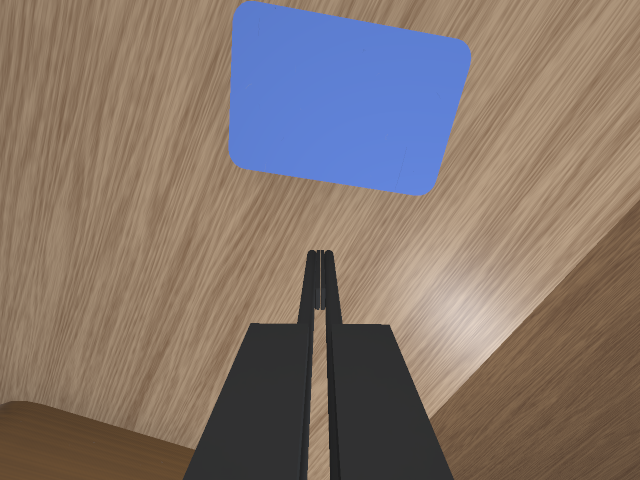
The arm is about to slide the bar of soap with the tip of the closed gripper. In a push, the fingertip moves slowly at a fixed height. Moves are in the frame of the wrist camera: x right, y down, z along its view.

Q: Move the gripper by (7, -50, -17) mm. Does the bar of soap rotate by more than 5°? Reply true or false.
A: false
